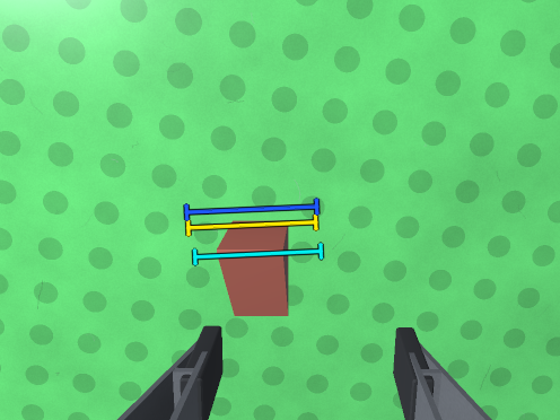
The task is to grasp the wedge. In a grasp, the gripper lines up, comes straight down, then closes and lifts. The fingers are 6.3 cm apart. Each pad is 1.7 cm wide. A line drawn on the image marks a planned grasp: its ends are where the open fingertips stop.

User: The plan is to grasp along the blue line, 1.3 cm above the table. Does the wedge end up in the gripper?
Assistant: No.
